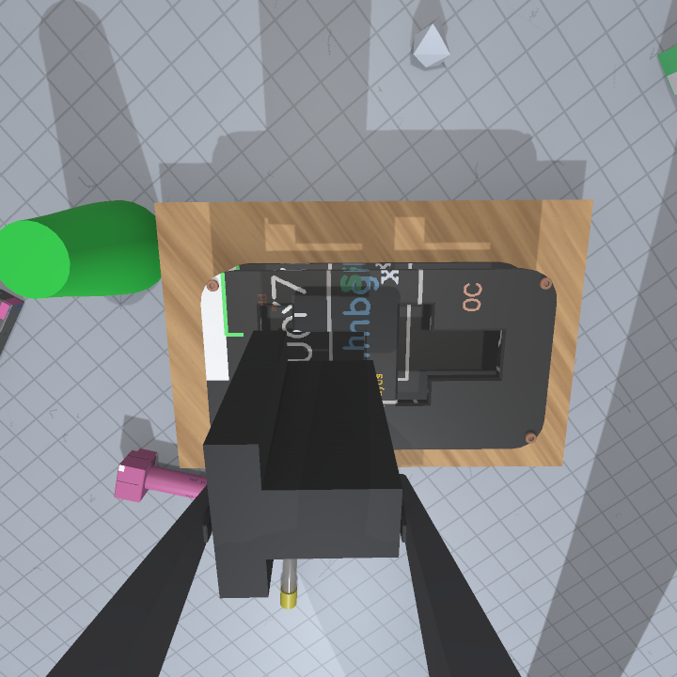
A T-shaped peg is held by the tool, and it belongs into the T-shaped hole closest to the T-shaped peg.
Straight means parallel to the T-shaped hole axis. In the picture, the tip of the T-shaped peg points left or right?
left
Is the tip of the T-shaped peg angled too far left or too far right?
Too far left
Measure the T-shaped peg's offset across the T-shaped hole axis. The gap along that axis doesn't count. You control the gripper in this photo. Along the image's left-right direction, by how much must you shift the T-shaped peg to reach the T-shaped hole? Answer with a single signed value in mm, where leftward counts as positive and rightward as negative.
+2.4 mm
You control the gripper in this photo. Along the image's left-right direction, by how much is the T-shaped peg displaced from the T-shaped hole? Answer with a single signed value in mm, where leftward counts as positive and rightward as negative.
-2.4 mm
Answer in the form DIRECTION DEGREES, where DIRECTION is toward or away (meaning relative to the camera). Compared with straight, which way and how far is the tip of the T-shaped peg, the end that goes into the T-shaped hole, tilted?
toward 6
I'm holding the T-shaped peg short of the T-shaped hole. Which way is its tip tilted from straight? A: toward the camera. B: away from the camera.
A
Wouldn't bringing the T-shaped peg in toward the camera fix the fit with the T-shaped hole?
Yes
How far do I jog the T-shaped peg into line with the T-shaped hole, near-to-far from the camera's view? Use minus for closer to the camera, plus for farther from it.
-1.0 mm
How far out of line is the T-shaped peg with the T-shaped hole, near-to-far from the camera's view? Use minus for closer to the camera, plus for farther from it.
+1.0 mm
